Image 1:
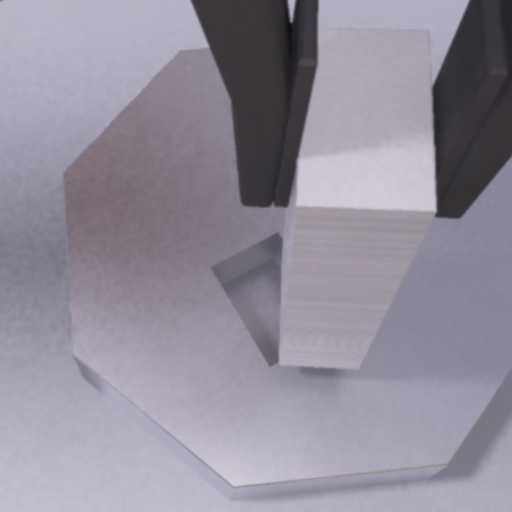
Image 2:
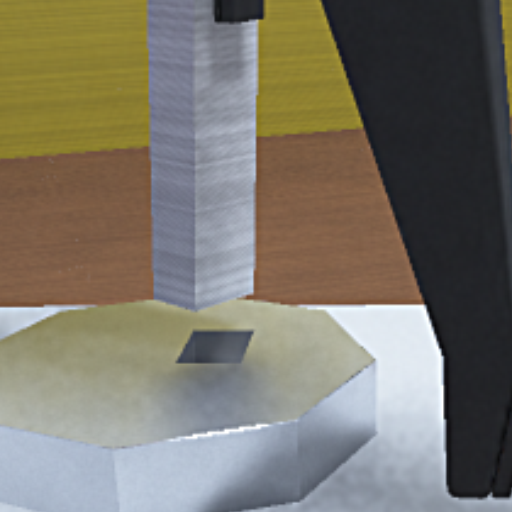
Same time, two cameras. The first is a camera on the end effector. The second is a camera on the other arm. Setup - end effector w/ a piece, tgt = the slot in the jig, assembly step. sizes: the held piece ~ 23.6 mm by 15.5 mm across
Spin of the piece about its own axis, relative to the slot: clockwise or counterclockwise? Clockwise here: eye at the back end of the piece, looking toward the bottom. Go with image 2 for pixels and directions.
Clockwise

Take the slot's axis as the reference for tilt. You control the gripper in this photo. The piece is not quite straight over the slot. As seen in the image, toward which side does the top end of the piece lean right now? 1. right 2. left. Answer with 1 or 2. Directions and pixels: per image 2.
1

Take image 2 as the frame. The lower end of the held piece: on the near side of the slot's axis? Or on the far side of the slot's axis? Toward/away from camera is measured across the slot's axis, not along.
Far side

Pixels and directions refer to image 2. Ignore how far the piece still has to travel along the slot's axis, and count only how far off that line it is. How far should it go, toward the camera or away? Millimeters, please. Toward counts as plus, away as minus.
+9.9 mm
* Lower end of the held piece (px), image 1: [319, 309]
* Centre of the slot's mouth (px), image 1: [274, 297]
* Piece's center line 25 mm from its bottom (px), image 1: [327, 272]
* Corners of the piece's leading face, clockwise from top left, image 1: [282, 252], [357, 255], [358, 369], [278, 365]
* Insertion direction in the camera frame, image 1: [0.03, 0.43, 0.90]
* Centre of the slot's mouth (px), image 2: [216, 346]
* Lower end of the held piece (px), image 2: [204, 296]
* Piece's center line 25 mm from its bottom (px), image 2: [204, 205]
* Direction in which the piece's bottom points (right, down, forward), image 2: [-0.04, 0.90, 0.43]
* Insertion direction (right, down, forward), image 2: [0.04, 0.90, 0.43]
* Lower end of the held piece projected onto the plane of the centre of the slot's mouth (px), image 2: [207, 334]
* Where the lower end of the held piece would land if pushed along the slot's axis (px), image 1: [313, 325]
